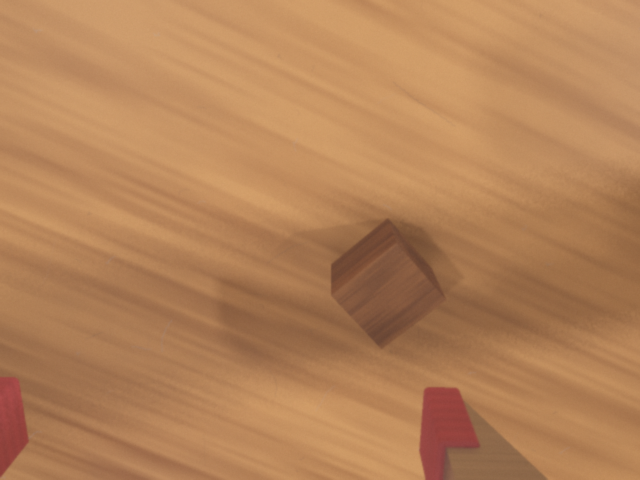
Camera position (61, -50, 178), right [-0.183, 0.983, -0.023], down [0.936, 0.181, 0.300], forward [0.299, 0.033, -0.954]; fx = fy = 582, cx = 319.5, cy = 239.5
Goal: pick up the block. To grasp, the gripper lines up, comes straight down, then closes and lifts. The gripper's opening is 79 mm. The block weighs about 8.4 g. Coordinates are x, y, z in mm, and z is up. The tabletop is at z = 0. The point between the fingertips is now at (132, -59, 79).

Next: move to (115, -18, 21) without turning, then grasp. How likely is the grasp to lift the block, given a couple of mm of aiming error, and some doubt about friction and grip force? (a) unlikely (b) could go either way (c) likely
b

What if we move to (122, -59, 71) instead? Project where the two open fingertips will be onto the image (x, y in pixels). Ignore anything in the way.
(45, 346) and (427, 354)

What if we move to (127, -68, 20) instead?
(97, 274) and (366, 280)

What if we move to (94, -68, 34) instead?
(85, 173) and (396, 179)

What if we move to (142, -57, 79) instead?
(32, 454) and (417, 464)

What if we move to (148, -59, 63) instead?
(58, 428) and (394, 436)

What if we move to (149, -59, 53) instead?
(75, 406) and (390, 414)
